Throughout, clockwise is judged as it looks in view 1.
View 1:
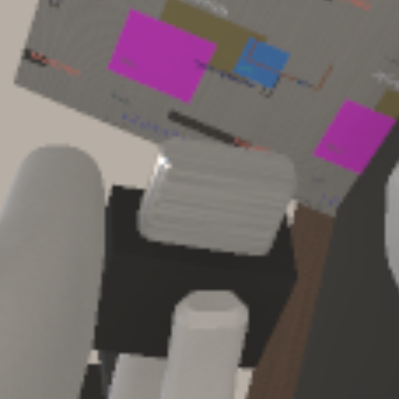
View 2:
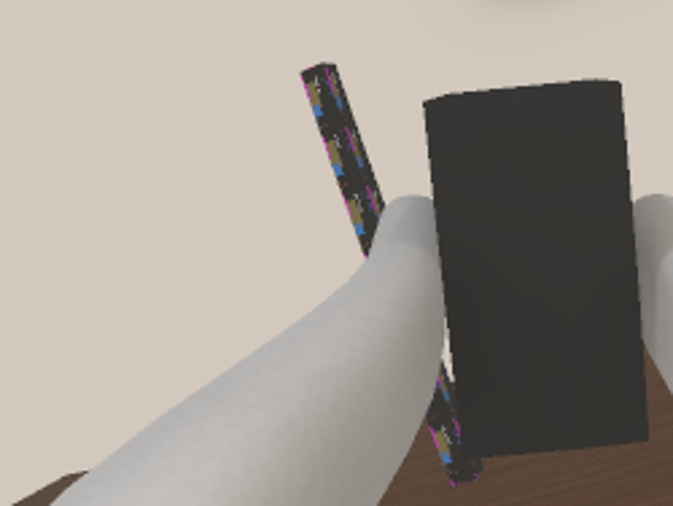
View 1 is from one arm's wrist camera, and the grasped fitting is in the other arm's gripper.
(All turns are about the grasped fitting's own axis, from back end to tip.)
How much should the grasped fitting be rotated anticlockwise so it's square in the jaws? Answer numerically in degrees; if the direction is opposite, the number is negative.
6
